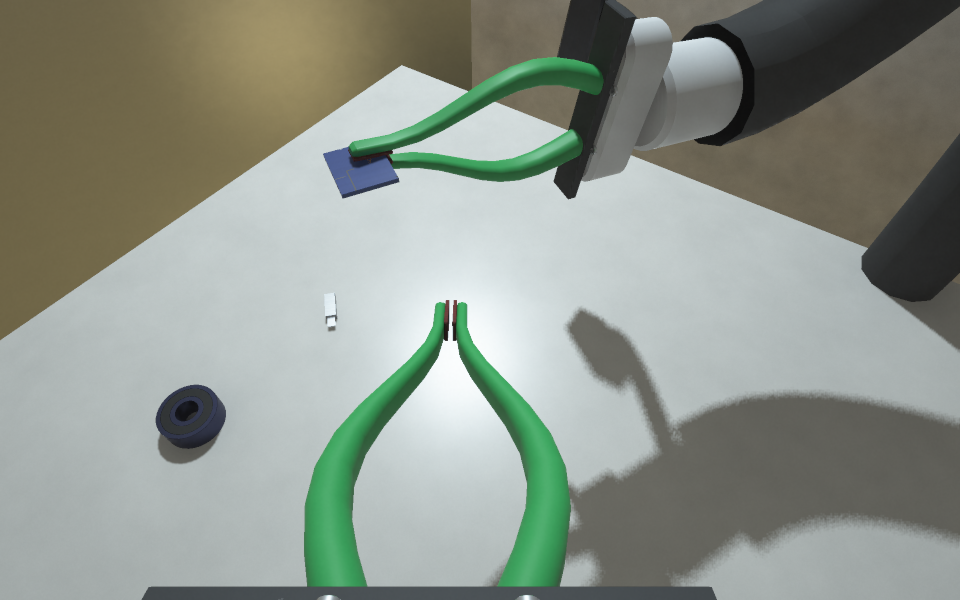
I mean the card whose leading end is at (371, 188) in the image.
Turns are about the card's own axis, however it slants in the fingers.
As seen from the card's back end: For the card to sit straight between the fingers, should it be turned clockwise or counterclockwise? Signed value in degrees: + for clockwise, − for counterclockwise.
-6.7
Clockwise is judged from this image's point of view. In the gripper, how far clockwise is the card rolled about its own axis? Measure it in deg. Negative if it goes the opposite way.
-6.7
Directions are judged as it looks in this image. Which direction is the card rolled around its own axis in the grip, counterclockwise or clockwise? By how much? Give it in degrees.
Counterclockwise, 6.7 degrees
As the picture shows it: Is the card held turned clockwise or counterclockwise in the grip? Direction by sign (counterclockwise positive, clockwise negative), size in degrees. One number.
+6.7
